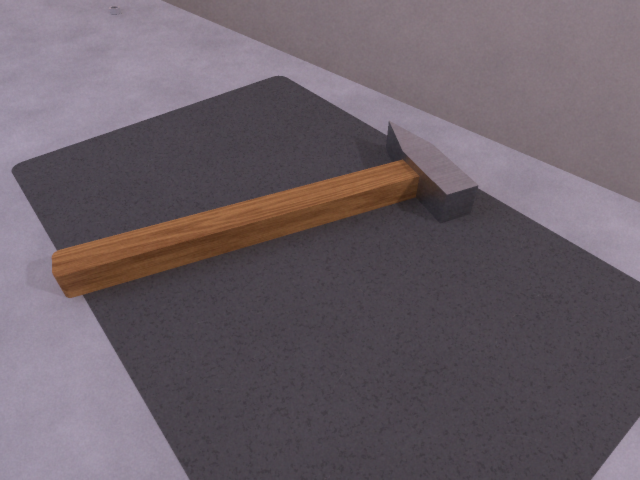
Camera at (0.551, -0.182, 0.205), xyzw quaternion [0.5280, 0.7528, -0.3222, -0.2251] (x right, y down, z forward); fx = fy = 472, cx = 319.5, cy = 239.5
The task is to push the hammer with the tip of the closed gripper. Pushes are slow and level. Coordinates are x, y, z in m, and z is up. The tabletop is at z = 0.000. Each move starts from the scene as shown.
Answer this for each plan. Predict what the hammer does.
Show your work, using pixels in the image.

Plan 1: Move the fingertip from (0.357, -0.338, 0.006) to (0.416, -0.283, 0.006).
Center of mass: (405, 179)
Path: (197, 210) to (231, 299)
Looking along the push, its line passes 0.137 m right of the center of mass.
Pushing on the right turns it counterclockwise.
Answer: It slides, and turns counterclockwise by about 25° (seen from above).

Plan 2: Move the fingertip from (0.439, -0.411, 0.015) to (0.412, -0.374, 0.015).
Center of mass: (405, 179)
Path: (3, 258) to (90, 242)
Looking along the push, its line passes 0.010 m right of the center of mass.
The fingertip meets that side 74° from head-on, so it slides along it, and the force ends up near the center of mass.
Answer: It slides along with almost no turn.
